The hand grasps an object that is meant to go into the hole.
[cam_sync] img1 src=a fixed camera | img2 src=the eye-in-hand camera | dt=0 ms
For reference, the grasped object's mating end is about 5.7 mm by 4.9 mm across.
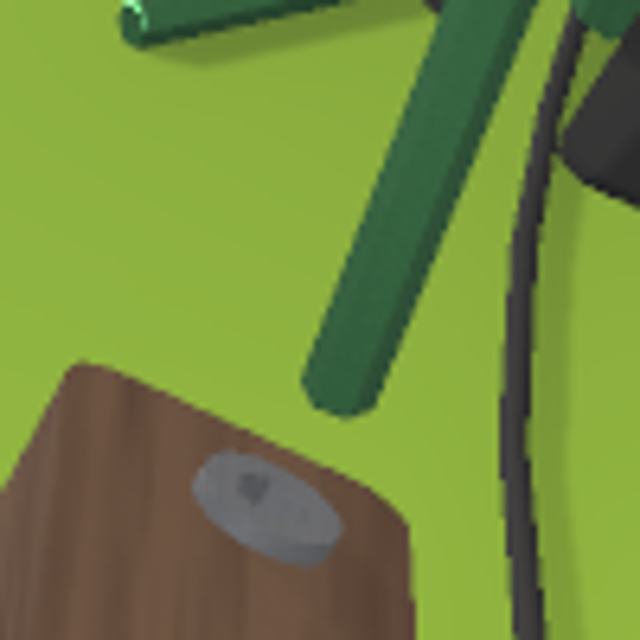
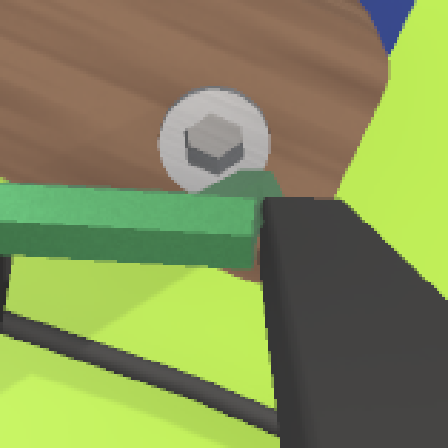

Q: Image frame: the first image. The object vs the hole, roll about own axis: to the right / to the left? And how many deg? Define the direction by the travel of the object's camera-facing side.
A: right, 21°
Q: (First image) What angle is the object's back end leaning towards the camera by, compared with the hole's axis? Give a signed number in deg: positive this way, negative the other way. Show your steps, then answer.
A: If it were straight, the object would be seen about 68° from end-on
It's seen about 57° from end-on
Its back end leans 68 - 57 = 11° nearer to the camera, so its tip points further from the camera
Answer: 11
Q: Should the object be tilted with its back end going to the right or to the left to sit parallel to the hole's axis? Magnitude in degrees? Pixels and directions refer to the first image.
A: right, 7°
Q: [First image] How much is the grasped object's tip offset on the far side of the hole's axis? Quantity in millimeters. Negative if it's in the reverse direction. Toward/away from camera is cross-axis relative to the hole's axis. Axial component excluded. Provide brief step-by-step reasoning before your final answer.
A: The first image: tip at (335, 398), hole at (273, 498)
The second image: tip at (255, 195), hole at (214, 144)
Let g be the gap along the axis, d the offset away from the first image's camera, and s the offset to the right in the first image
s ≈ 0.3 mm
In the first image it looks 8.3 mm out along the axis: 0.92 g + 0.4 d = 8.3
In the second image it looks 4.1 mm across the axis (right is positive): 0.82 d - 0.57 s = 4.1
Solving: g = 6.8 mm, d = 5.2 mm
Answer: 5.2
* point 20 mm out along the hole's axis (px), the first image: (408, 266)
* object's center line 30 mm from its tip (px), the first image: (473, 46)
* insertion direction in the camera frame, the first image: [-0.42, 0.78, 0.46]
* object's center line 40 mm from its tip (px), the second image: (217, 226)
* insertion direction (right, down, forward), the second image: [0.04, -0.27, 0.96]
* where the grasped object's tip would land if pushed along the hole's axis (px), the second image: (254, 176)
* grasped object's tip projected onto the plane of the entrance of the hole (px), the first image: (291, 475)
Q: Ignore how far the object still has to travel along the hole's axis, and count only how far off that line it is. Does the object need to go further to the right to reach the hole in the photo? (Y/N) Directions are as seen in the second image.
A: N
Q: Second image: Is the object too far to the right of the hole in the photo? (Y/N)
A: Y
